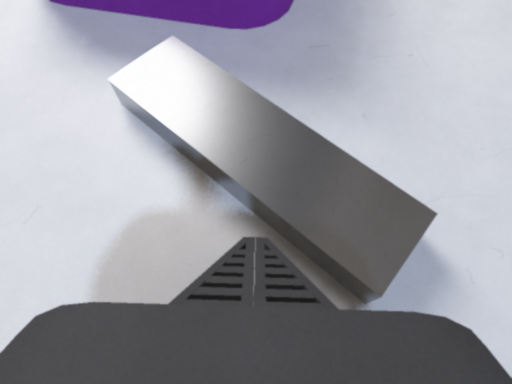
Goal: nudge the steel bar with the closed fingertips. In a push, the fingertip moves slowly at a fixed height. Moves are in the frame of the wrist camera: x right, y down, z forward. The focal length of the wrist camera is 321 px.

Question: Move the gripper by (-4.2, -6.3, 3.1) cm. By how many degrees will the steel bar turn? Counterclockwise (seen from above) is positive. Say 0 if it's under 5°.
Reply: -8

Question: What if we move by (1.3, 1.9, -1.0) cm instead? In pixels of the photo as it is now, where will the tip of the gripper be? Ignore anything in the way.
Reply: (288, 309)
